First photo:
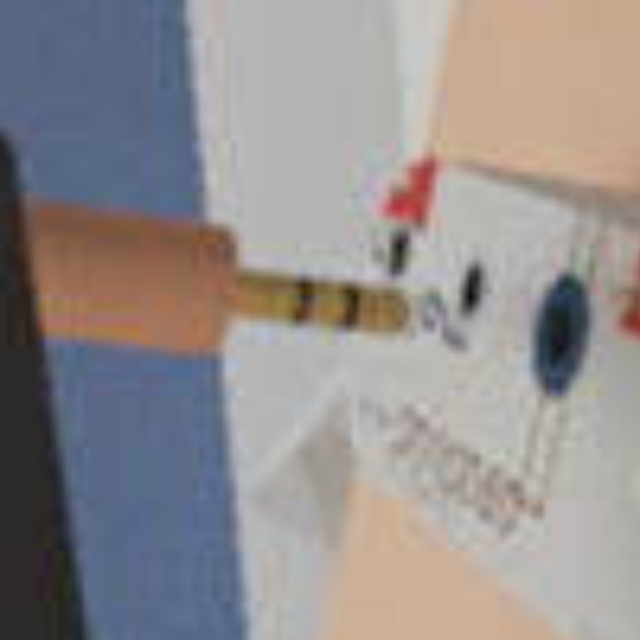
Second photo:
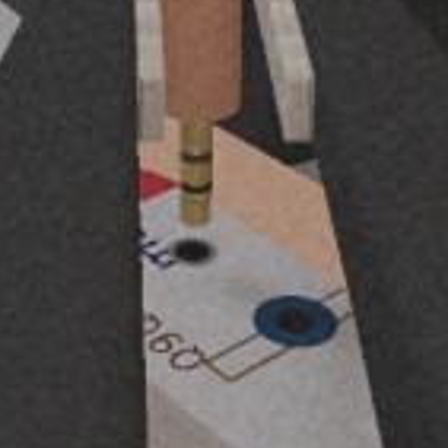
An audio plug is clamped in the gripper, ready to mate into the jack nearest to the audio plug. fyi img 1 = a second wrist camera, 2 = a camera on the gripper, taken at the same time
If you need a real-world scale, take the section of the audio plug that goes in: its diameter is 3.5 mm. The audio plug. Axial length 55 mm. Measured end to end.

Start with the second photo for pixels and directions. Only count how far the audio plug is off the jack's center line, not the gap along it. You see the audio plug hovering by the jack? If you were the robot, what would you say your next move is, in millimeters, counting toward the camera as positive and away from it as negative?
-3.5 mm
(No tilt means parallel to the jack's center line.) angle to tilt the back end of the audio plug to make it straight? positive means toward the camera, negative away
-2°
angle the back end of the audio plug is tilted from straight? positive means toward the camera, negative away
+2°
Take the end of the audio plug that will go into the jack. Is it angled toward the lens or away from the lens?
Away from the lens
